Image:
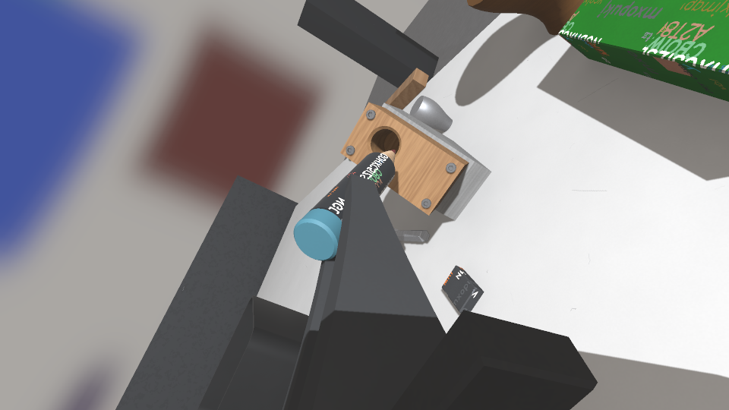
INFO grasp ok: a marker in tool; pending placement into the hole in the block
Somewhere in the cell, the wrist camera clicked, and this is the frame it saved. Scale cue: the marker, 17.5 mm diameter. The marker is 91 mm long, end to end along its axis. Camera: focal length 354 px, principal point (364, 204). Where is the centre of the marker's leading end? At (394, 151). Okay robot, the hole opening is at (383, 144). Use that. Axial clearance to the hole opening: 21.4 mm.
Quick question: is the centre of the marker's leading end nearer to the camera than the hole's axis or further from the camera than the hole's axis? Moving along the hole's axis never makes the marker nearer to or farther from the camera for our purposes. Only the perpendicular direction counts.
nearer
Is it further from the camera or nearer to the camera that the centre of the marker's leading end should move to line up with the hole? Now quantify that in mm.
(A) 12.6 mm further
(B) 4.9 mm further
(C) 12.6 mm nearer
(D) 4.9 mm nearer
A
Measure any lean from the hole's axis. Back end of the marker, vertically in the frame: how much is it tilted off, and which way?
19°, down
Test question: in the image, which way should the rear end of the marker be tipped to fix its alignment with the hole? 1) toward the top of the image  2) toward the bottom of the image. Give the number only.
1
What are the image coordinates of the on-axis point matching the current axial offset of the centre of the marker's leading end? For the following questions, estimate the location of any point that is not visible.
(372, 144)
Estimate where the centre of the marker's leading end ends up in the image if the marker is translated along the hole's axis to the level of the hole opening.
(403, 150)
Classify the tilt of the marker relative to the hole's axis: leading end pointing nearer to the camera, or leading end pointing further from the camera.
nearer
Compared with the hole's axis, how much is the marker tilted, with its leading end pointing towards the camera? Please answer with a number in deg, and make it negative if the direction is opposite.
3
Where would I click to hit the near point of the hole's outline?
(398, 144)
